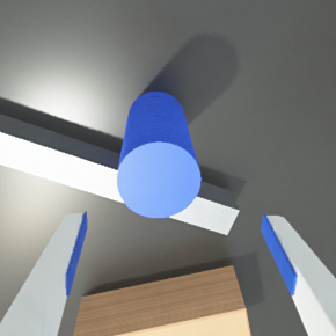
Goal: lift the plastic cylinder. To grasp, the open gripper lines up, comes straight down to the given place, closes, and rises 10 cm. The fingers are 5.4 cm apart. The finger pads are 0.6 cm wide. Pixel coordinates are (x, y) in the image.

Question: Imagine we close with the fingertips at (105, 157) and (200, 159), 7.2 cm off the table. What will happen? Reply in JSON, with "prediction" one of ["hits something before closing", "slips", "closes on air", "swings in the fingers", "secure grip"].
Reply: {"prediction": "secure grip"}
